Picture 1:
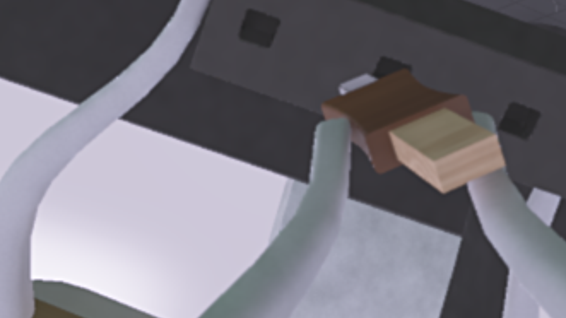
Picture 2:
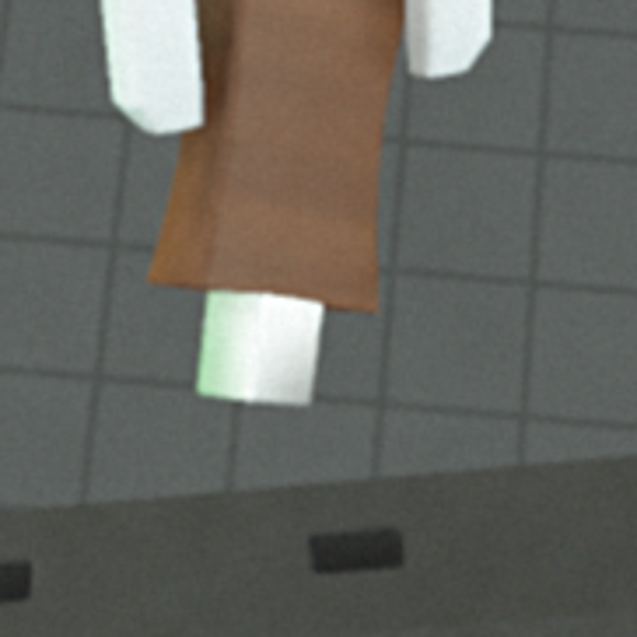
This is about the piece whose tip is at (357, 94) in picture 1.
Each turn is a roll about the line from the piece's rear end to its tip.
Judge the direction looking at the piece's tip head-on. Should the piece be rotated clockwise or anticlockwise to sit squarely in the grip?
anticlockwise
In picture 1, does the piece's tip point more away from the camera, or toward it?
away
